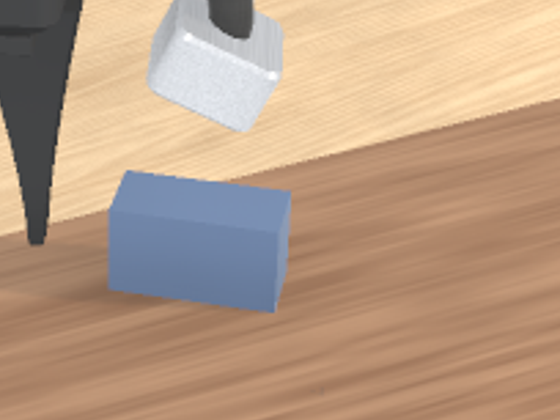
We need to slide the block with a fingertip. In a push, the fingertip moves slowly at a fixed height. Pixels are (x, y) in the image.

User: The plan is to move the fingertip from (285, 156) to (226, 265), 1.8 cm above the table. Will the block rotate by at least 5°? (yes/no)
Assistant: yes
